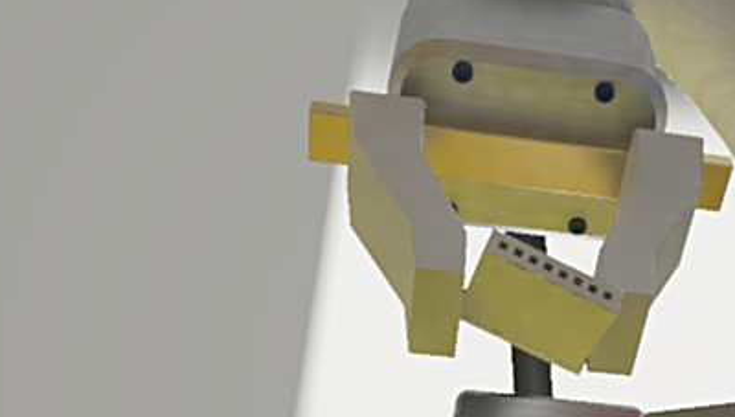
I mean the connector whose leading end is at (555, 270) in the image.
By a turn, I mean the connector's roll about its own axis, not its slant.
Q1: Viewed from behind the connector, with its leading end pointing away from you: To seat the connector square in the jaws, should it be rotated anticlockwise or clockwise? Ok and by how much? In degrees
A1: 18 degrees clockwise
